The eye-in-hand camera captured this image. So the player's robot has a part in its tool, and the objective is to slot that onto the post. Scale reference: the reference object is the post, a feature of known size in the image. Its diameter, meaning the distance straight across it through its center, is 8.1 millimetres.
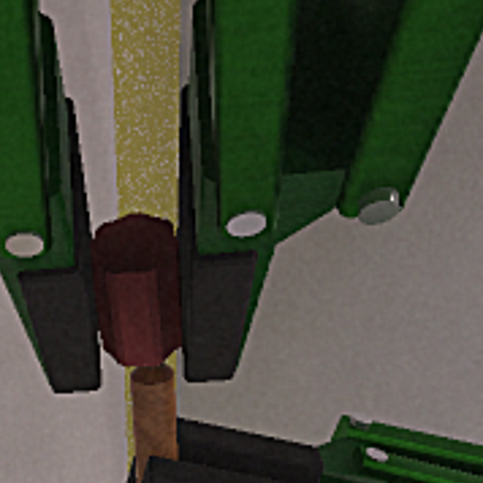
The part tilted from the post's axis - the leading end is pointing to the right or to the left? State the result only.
Right
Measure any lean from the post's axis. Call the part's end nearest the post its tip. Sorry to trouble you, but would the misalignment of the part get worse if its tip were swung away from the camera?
Yes
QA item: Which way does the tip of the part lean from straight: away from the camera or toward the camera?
The tip leans 17.3° away from the camera.
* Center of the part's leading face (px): [143, 339]
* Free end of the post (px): [151, 364]
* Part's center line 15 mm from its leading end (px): [134, 261]
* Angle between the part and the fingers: 23.8 degrees
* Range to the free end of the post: 16.5 cm
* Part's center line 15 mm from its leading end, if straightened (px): [138, 246]
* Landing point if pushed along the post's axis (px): [144, 362]
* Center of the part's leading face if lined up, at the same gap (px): [150, 340]
